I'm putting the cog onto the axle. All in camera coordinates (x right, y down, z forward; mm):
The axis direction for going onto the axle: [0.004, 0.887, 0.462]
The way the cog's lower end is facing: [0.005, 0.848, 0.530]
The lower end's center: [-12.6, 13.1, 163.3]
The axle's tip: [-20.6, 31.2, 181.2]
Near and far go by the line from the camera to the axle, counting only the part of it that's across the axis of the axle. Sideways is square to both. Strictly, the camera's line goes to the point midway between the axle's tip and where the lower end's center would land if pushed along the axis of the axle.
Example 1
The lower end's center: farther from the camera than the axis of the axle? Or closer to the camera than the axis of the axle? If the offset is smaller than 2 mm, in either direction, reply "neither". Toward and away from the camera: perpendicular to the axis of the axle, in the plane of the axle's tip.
closer
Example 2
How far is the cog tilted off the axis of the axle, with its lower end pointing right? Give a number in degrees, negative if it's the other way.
1
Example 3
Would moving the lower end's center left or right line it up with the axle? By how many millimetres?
7.1 mm left
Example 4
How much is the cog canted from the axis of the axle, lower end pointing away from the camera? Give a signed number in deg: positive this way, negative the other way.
4
